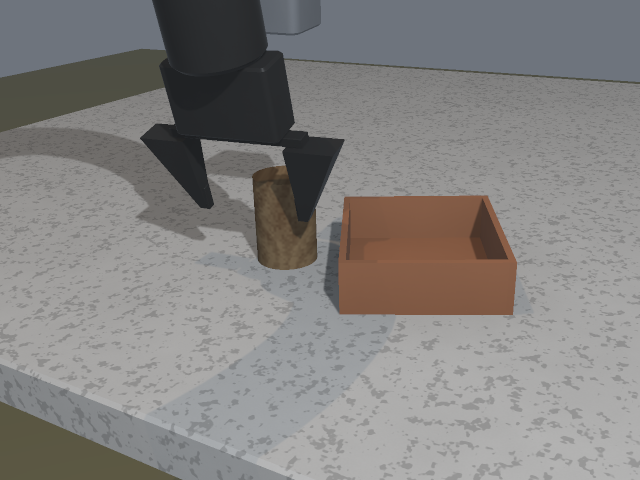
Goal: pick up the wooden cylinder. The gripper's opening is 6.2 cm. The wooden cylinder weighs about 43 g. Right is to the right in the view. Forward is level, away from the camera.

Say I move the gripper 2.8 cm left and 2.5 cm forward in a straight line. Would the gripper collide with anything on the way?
Yes.
